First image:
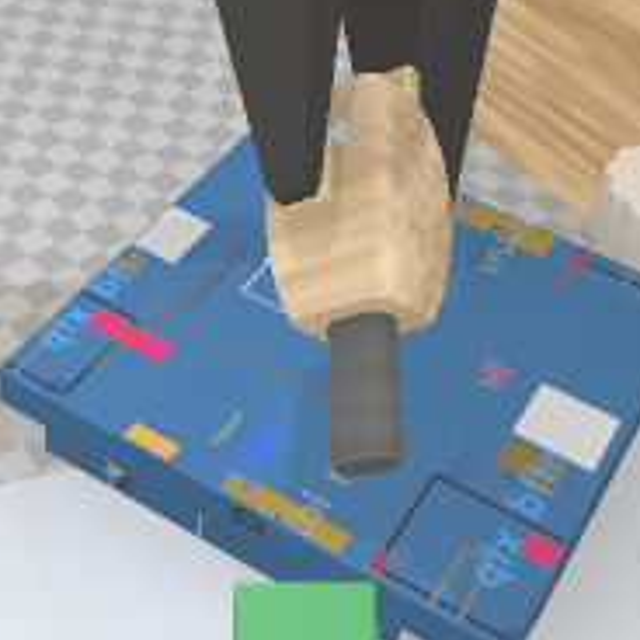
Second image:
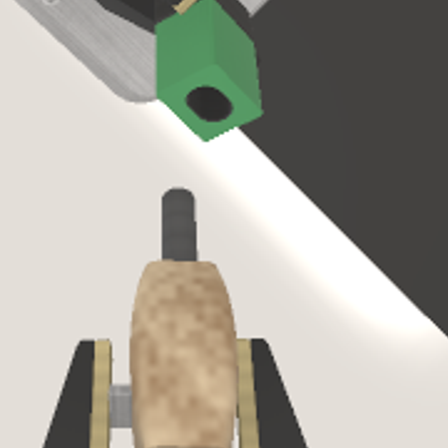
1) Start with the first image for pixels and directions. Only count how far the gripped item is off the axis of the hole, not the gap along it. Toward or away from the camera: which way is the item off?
Toward the camera

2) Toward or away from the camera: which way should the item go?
Away from the camera

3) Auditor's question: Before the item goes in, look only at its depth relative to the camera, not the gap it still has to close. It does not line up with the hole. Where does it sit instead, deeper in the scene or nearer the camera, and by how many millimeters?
Nearer the camera, 10.3 mm

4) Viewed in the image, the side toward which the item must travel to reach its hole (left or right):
Left

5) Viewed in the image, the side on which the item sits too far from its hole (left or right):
Right

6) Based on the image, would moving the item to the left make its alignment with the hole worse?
No
